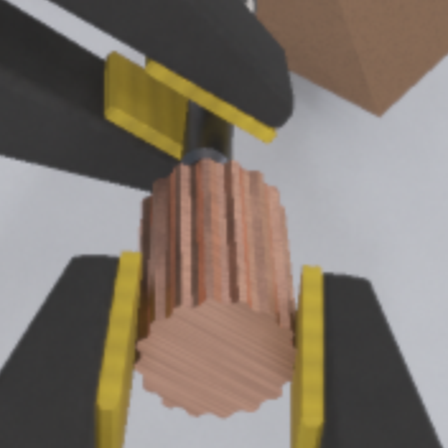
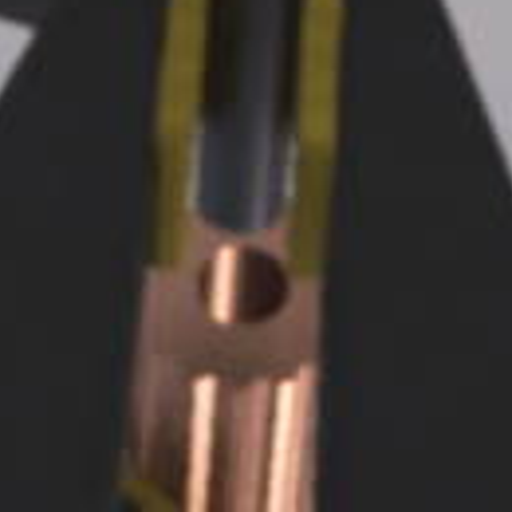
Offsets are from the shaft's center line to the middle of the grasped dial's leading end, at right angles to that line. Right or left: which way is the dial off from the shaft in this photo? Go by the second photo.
It's off to the right.

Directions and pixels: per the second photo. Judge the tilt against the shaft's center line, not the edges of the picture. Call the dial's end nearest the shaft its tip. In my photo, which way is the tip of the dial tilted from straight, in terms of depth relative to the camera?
Toward the camera

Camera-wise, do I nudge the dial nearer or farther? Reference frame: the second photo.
nearer
